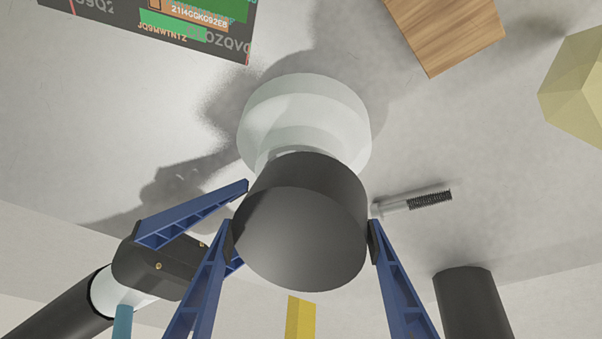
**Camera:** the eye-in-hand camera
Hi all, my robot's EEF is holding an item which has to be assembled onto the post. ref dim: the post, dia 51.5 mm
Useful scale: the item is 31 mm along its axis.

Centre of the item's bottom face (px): [309, 202]
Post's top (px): [300, 177]
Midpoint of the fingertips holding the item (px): [301, 225]
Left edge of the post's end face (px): [256, 173]
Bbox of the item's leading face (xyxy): [255, 151, 367, 245]
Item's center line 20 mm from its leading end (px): [301, 228]
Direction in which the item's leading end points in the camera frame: [0.21, -0.48, 0.85]
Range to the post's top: 16.2 cm
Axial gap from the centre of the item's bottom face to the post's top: 17.3 mm
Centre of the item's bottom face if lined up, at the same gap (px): [298, 203]
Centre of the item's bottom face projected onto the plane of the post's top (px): [311, 176]

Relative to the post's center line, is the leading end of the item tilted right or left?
Right

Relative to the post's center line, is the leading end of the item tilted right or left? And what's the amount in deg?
9° right

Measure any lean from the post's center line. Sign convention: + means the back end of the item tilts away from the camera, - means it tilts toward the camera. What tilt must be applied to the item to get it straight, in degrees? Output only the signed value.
+19

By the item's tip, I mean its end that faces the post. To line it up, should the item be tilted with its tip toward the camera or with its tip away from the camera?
Tilt it 19° with its tip toward the camera.

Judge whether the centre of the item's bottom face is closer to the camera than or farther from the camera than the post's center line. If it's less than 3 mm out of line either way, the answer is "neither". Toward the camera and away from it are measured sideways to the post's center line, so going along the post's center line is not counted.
neither
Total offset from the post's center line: 5.7 mm
